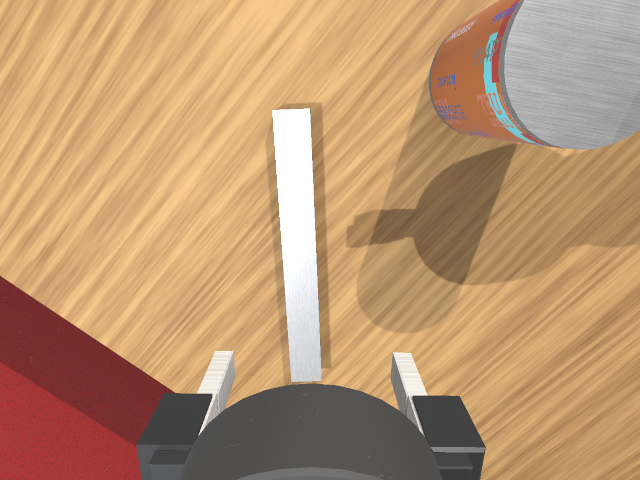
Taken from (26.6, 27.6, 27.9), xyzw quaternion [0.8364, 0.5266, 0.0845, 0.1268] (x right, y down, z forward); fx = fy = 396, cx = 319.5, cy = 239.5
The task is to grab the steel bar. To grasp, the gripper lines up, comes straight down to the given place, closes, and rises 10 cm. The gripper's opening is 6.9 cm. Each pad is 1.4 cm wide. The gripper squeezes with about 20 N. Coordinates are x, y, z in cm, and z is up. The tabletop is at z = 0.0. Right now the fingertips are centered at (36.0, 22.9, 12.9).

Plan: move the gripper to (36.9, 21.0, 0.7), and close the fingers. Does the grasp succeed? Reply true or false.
true
